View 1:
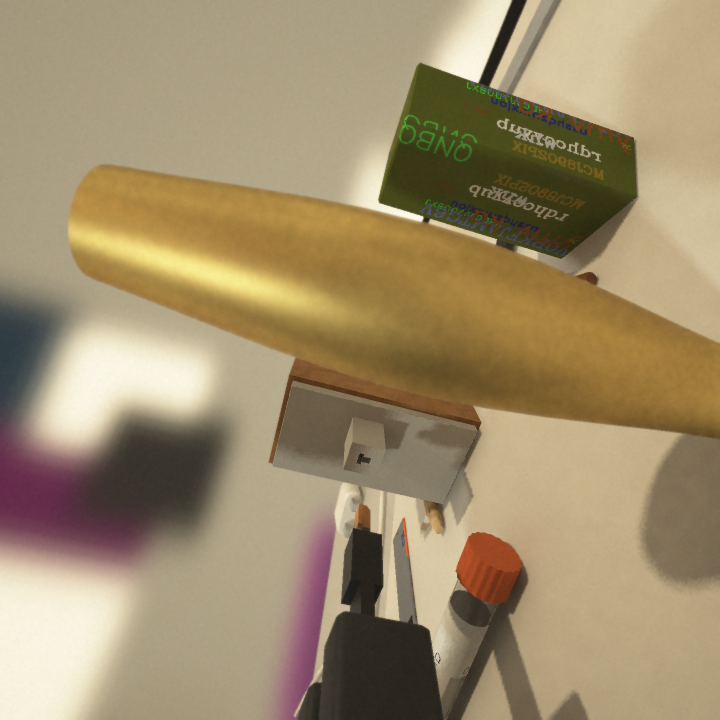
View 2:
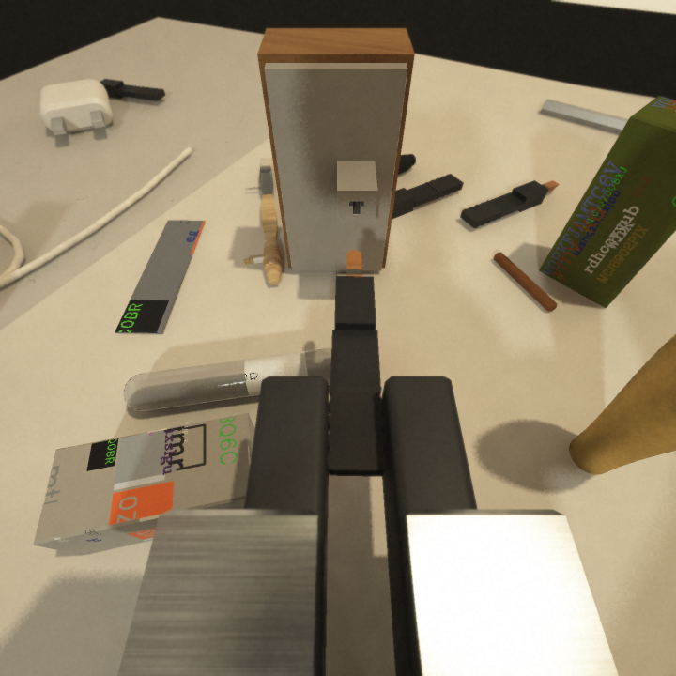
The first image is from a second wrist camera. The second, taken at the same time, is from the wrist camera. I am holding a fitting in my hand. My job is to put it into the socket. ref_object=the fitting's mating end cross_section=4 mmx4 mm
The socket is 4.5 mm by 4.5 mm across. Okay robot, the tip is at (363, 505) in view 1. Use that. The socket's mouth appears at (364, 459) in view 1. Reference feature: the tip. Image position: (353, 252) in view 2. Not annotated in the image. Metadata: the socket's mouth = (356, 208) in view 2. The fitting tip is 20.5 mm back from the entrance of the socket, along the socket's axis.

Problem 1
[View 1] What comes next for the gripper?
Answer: Shift the fitting 1.4 mm toward the viewer. Then push it straight in.
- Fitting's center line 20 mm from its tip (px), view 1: (362, 563)
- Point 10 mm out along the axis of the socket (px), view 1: (364, 479)
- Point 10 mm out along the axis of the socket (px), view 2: (357, 228)
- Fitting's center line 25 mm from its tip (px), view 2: (354, 322)
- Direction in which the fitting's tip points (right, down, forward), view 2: [0.02, -0.80, 0.60]
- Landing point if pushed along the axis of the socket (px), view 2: (352, 208)
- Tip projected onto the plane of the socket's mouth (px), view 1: (363, 463)
